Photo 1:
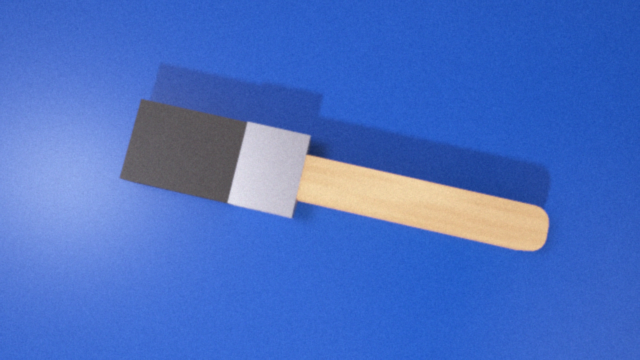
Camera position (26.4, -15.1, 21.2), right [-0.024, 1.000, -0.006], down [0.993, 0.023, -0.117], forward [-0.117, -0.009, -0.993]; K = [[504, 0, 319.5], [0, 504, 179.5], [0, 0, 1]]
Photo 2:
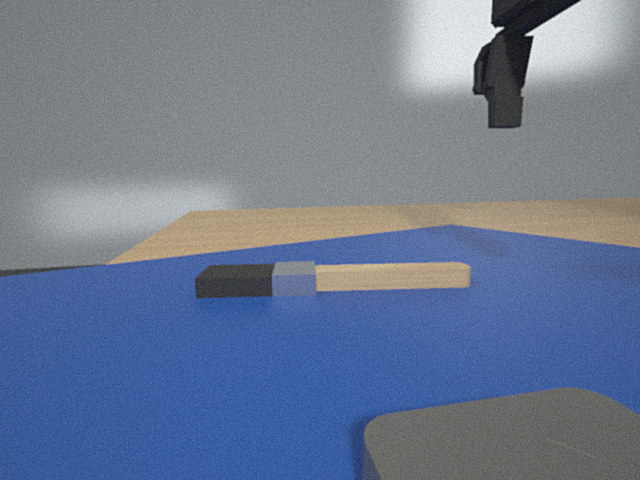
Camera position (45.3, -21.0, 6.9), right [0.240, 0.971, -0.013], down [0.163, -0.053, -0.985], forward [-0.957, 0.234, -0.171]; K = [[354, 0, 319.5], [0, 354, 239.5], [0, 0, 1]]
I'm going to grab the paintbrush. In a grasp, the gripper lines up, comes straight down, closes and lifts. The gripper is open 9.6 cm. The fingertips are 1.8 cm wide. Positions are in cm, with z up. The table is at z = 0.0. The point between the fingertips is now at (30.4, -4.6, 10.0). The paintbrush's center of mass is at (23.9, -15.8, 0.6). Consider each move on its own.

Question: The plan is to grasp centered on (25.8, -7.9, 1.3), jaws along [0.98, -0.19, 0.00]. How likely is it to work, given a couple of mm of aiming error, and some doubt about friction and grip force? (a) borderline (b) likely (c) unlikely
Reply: a

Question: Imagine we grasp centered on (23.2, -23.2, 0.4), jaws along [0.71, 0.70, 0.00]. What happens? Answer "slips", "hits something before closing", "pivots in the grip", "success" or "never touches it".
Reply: slips

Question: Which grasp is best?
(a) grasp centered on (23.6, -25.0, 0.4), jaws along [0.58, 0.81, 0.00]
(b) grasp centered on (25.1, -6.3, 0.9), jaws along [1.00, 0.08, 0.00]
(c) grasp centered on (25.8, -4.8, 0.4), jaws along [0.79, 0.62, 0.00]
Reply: (b)

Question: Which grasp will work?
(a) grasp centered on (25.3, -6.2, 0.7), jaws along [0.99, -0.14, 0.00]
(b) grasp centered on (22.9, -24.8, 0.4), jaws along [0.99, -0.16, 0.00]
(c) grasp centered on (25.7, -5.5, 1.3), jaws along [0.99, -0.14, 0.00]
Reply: (a)

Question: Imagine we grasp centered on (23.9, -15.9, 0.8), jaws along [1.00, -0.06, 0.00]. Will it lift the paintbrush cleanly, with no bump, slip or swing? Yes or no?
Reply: Yes

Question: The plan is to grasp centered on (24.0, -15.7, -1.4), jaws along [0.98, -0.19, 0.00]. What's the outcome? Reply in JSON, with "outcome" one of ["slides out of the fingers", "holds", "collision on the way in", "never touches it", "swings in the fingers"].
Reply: {"outcome": "collision on the way in"}
